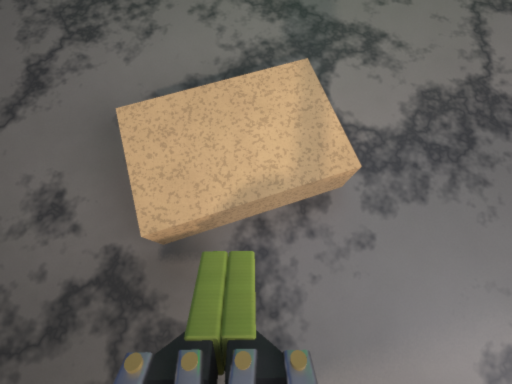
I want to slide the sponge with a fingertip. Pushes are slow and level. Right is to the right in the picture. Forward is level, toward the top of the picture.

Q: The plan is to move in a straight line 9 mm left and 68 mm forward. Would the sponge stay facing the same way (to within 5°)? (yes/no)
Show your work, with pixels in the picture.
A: The push goes from [229, 271] to [216, 132].
In the picture, it goes mostly up.
The center of mass is at [236, 150]. Projected to the push's height, it's at [235, 141].
The push's line passes left of the center of mass.
Pushing up, left of the center of mass, turns it clockwise.
Answer: no
